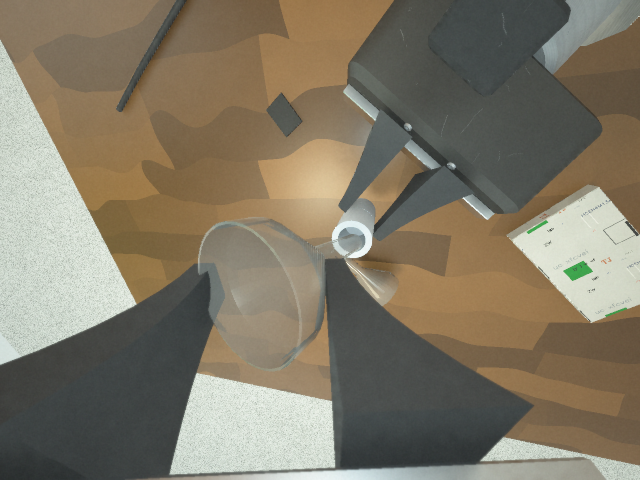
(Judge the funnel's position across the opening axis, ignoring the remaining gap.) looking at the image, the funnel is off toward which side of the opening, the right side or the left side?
the right side

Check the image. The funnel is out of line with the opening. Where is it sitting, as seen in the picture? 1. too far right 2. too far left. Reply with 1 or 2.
1

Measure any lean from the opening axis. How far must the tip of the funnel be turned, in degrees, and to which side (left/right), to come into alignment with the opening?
20 degrees, left

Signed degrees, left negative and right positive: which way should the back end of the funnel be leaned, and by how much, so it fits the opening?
+20°

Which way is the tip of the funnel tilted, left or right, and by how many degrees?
Right, 20 degrees

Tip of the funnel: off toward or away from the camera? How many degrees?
Away, 4°

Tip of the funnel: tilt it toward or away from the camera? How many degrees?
Toward, 4°
